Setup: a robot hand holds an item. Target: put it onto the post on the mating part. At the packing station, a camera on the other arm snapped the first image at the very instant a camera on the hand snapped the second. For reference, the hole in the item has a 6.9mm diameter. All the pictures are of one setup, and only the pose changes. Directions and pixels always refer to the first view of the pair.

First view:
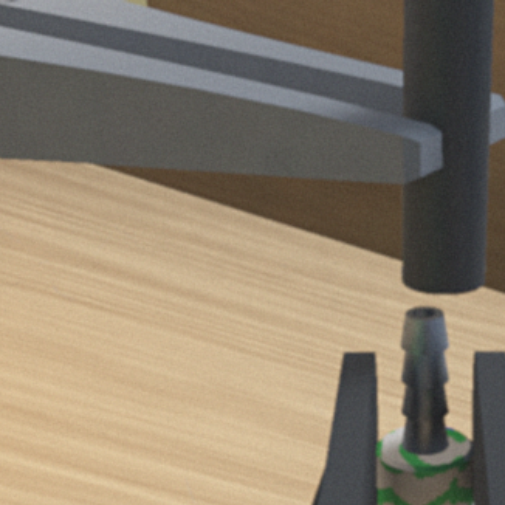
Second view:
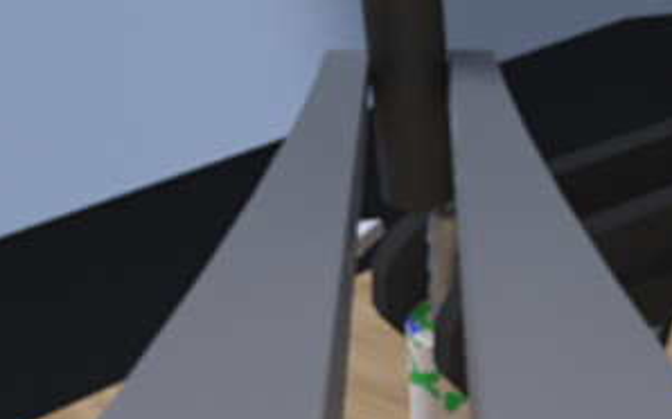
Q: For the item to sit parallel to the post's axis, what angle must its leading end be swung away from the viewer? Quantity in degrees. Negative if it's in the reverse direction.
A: 3

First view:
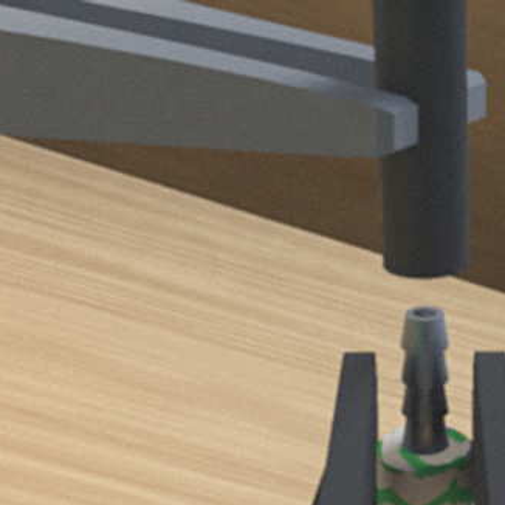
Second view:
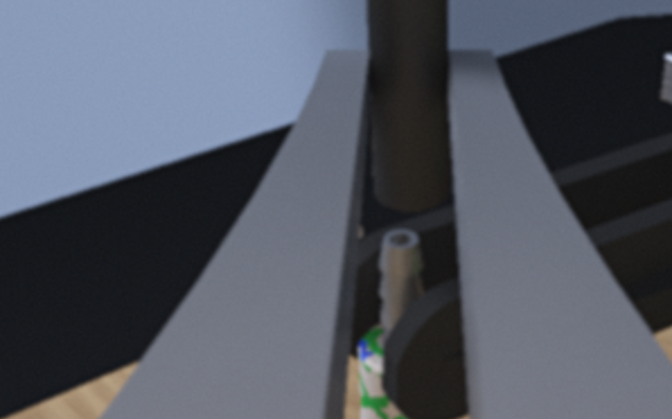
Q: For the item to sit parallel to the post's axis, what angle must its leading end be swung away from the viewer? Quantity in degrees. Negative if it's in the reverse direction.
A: 2

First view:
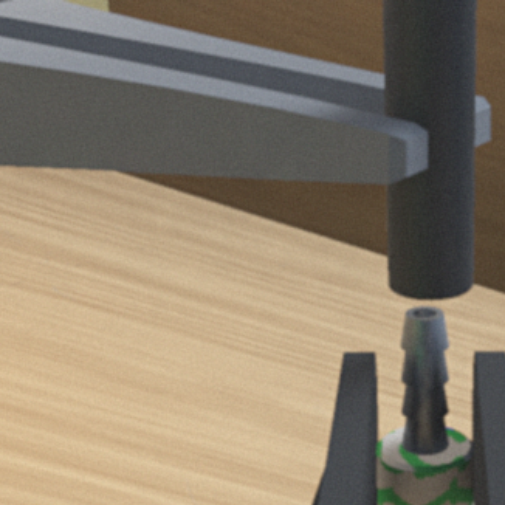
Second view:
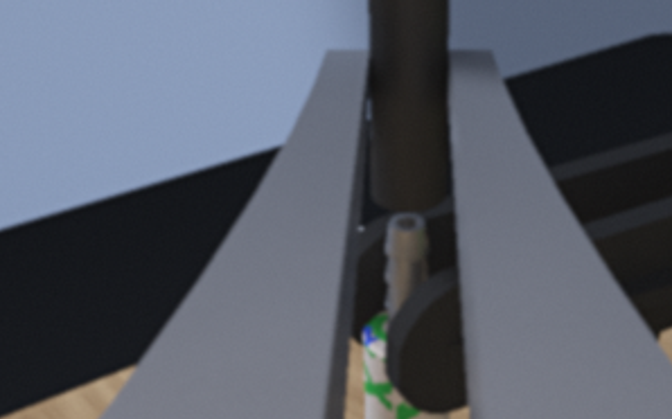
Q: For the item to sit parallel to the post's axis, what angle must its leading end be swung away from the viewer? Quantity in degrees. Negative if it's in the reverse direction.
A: 0
